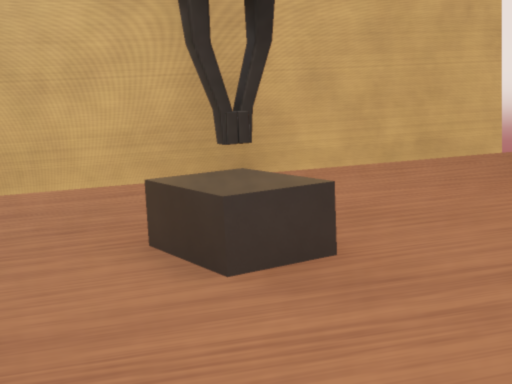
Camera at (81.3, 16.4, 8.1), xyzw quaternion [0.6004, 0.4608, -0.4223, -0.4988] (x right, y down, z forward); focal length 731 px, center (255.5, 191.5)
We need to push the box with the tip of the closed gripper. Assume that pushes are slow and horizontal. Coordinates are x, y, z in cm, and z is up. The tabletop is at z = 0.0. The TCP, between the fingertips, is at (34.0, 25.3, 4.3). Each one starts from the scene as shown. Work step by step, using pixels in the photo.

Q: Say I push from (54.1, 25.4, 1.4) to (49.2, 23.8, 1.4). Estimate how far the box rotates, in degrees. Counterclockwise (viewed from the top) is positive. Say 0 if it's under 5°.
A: Center of mass: (236, 215)
Path: (335, 250) to (268, 231)
The line of the push goes through the center of mass.
That leaves almost no lever to turn it.
Answer: 0

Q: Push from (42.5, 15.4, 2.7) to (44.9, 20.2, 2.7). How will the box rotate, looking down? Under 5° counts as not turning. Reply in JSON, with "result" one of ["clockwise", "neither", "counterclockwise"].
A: Center of mass: (236, 215)
Path: (79, 197) to (177, 196)
Looking along the push, its line passes 0.2 cm left of the center of mass.
The fingertip meets that side 46° from head-on, so it slides along it, and the force ends up left of the center of mass.
That turns it clockwise.
Answer: {"result": "clockwise"}

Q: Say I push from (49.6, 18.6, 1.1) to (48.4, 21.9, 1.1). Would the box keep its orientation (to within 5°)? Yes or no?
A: Center of mass: (236, 215)
Path: (154, 249) to (224, 237)
Looking along the push, its line passes 1.5 cm right of the center of mass.
Pushing on the right turns it counterclockwise.
Answer: No

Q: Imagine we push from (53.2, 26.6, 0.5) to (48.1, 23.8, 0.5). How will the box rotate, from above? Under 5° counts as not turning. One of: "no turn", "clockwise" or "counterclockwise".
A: Center of mass: (236, 215)
Path: (356, 264) to (262, 245)
The line of the push goes through the center of mass.
That leaves almost no lever to turn it.
Answer: no turn

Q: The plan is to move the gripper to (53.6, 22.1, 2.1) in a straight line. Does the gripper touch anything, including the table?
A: Path of the gripper's tip: (234, 143) to (250, 237)
Height above the table: 4.3 cm to 2.1 cm
After 7.5 cm, a finger hits the box at (231, 170).
Answer: Yes
